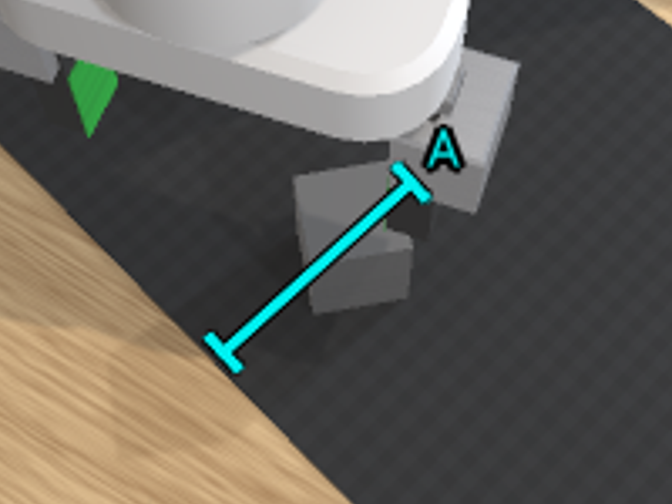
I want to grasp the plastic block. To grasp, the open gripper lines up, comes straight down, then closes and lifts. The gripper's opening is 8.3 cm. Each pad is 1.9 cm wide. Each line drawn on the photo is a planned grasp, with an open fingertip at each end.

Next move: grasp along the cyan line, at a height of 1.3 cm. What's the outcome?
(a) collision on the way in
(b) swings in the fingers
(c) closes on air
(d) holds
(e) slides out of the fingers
d
